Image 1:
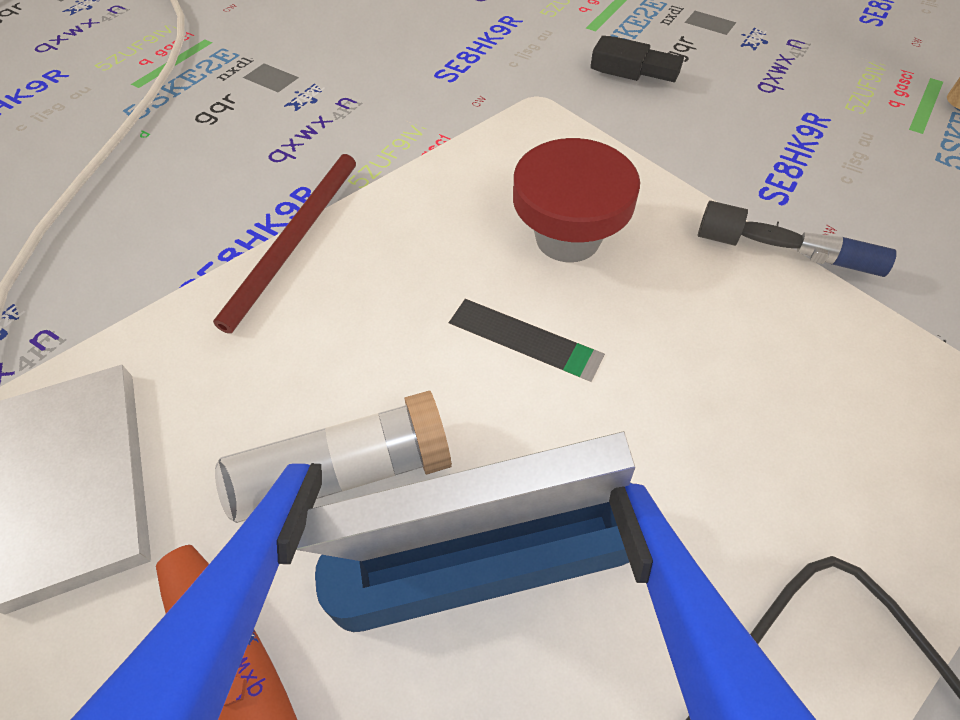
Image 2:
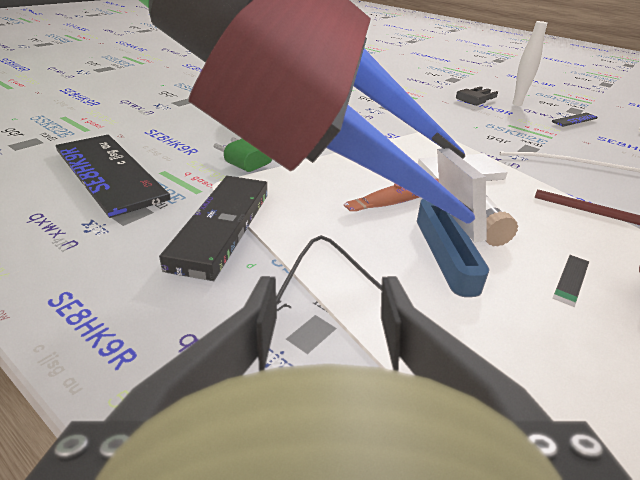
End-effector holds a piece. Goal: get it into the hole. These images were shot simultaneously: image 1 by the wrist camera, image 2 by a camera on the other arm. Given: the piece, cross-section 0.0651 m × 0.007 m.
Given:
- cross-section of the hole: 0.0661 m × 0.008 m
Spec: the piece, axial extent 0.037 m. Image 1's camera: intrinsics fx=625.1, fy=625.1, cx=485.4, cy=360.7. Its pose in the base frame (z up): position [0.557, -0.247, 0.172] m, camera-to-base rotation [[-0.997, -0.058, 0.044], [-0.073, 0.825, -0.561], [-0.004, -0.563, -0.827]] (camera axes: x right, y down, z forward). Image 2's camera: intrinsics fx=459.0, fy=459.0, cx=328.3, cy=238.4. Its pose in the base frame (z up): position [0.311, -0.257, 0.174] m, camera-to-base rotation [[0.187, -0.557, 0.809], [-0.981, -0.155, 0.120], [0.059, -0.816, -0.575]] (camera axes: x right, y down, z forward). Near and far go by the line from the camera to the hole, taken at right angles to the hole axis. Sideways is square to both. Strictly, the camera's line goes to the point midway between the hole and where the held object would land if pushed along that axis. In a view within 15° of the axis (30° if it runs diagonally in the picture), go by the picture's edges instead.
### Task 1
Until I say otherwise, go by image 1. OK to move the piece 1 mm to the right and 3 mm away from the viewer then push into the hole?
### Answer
No. That move goes the wrong way. Swing the piece's rear end 8° to the right and 13° away from the viewer, pivoting on its lower end. Turn it 3° anticlockwise, as seen from its rear end. Shift the piece 1 mm to the right and 3 mm toward the viewer. Then push it straight in.

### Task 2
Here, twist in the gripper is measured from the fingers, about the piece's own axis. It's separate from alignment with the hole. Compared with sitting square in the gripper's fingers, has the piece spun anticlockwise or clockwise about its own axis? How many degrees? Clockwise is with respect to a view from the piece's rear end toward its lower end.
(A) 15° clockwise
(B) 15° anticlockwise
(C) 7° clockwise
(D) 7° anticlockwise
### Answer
B
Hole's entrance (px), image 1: (491, 540)
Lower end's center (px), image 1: (488, 515)
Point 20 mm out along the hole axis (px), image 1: (491, 511)
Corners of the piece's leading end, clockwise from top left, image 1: (357, 532), (616, 469), (624, 498), (361, 561)
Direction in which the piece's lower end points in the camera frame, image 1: [0.15, 0.35, 0.92]
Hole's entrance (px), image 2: (452, 232)
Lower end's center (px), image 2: (460, 219)
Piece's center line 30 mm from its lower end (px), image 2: (459, 172)
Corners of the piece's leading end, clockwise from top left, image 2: (439, 202), (450, 200), (486, 240), (473, 242)
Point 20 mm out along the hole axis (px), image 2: (459, 205)
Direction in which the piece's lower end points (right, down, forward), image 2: [0.15, 0.89, 0.42]
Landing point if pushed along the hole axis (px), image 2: (457, 232)
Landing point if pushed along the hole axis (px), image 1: (488, 529)
